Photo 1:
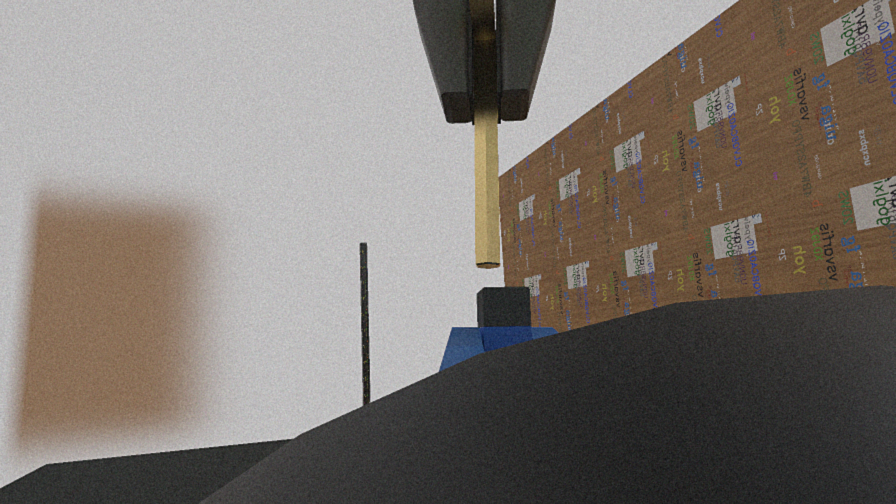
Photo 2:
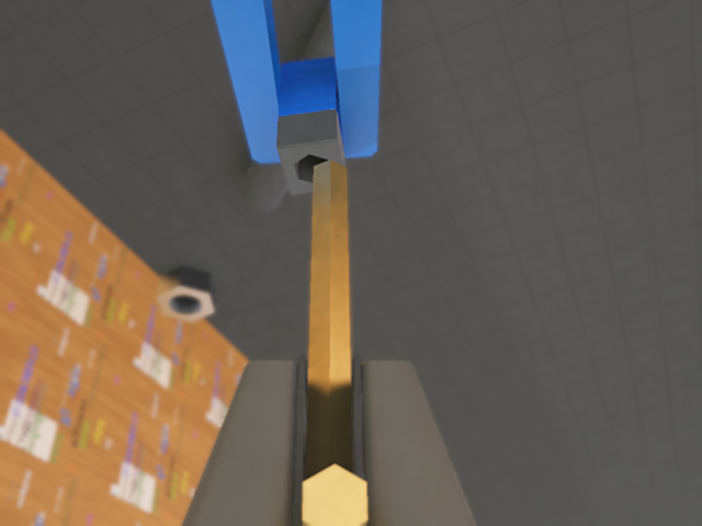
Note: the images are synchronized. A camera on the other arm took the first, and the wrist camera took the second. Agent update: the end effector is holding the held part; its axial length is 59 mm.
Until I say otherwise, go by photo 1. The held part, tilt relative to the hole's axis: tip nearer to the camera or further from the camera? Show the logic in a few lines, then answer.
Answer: Tip at (487, 266)
50 mm back along its center line: (485, 58)
If it were straight, that would be at (480, 48)
The difference has a component of 9.0 px further from the camera
At about 2.35 px/mm, that's 9.0 / 2.35 = 3.8 mm
Its tail end leans asin(3.8 / 50) = 4° that way, so its tip points nearer to the camera
Answer: nearer

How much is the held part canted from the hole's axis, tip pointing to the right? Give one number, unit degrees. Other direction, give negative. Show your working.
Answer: Tip at (487, 266)
50 mm back along its center line: (485, 58)
If it were straight, that would be at (480, 48)
The difference has a component of 4.1 px to the right
At about 4.35 px/mm, that's 4.1 / 4.35 = 0.9 mm
Its tail end leans asin(0.9 / 50) = 1° that way, so its tip points to the left
Answer: -1

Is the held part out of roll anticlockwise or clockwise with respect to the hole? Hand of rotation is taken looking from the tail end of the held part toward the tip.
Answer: clockwise

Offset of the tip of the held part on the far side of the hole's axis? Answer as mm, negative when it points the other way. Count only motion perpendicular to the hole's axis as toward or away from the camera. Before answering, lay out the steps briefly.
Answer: Photo 1: tip at (487, 266), hole at (501, 289)
Photo 2: tip at (330, 171), hole at (312, 169)
Let g be the gap along the axis, d the offset away from photo 1's camera, and s the offset to the right in photo 1
s ≈ -2.8 mm
In photo 1 it looks 4.9 mm out along the axis: 1.0 g - 0.1 d = 4.9
In photo 2 it looks 0.4 mm out along the axis: 0.66 g + 0.75 d + 0.02 s = 0.4
Solving: g = 4.6 mm, d = -3.4 mm
Answer: -3.4
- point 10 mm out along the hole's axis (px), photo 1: (500, 243)
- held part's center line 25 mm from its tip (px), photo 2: (329, 308)
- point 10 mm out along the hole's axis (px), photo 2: (312, 212)
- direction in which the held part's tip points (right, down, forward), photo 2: [-0.02, -0.81, 0.59]
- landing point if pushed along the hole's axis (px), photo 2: (329, 153)
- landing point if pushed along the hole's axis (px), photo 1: (488, 287)

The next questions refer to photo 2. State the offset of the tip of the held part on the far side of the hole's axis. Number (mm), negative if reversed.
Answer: -3.4

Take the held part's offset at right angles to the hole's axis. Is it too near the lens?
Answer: Yes

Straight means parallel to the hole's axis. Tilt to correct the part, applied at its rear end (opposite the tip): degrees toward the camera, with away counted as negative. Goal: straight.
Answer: 4°

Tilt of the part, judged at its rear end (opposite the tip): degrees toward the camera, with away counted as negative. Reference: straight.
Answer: -4°
